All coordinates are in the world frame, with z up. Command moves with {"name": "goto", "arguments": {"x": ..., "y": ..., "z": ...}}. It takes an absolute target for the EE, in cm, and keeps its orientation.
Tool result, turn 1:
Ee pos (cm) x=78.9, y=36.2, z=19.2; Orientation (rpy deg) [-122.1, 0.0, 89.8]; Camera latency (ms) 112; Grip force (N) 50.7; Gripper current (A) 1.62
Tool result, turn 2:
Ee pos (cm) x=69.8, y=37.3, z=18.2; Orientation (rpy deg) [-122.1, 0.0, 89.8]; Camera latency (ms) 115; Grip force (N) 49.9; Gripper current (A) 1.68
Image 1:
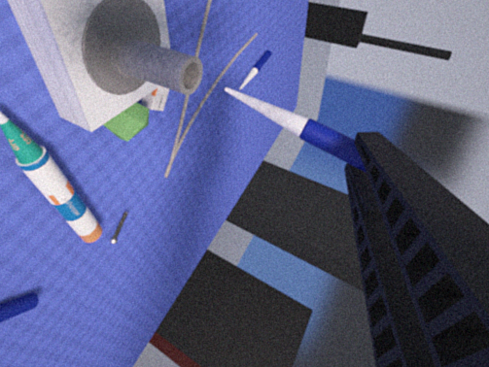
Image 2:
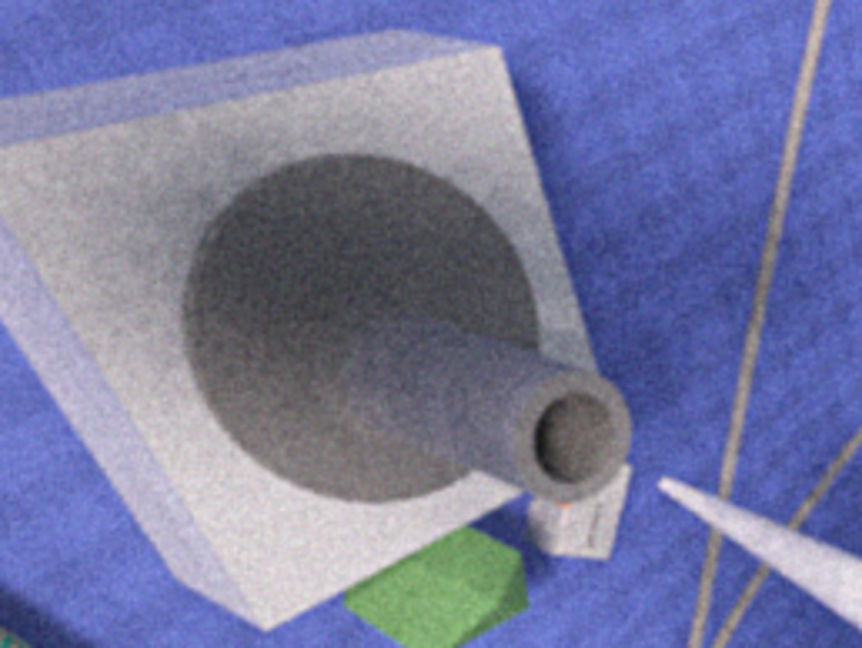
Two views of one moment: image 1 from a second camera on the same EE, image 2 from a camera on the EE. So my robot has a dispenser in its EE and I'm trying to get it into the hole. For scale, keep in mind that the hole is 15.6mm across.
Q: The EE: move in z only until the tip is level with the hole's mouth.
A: {"name": "goto", "arguments": {"x": 69.8, "y": 37.3, "z": 15.7}}
